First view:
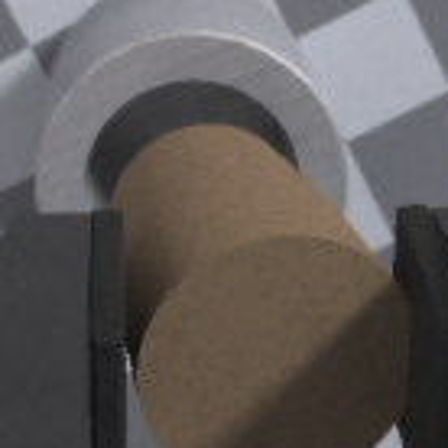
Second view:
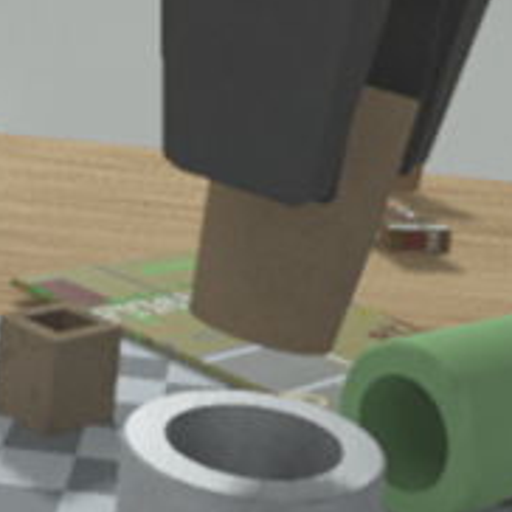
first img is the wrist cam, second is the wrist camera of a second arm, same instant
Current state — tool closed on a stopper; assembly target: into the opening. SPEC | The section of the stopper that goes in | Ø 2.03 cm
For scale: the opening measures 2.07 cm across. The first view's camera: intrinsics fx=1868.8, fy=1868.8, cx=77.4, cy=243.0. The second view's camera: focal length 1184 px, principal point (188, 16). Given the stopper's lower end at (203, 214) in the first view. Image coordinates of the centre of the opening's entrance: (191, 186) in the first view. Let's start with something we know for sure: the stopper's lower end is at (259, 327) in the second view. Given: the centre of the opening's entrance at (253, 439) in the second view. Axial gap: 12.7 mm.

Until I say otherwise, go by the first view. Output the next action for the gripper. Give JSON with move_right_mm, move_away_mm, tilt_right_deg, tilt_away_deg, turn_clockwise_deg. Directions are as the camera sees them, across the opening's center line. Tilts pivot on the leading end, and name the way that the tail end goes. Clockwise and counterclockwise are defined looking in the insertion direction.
{"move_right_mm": -0.6, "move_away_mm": 0.8, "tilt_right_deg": -7, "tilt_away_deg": -8, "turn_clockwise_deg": 0}
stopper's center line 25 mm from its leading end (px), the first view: (264, 338)
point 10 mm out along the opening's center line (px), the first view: (196, 215)
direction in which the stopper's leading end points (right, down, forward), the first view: [-0.13, -0.40, 0.91]
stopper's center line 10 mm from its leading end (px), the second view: (282, 243)
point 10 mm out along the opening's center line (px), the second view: (262, 354)
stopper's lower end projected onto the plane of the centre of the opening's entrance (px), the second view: (248, 435)
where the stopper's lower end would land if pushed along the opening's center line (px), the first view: (197, 177)
